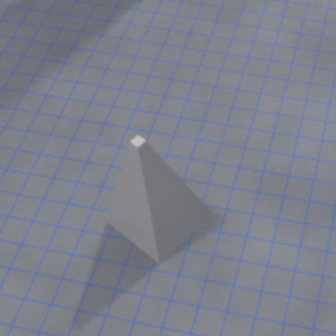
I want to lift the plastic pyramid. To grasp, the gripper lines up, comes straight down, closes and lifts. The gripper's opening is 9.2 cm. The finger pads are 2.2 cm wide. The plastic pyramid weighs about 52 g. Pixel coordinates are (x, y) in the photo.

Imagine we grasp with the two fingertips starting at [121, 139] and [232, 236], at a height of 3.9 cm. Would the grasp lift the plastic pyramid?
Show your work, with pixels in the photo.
Way in: clear.
The fingers overlap it by 3.6 cm from their tips.
Width at the pads: 2.3 cm
Once gripped, the pads press on it about 15° from head-on.
Weight: about 52 g
Center of mass: [154, 198], 0.5 cm horizontally from the middle of where it's gripped
The pads can hold that.
Answer: Yes
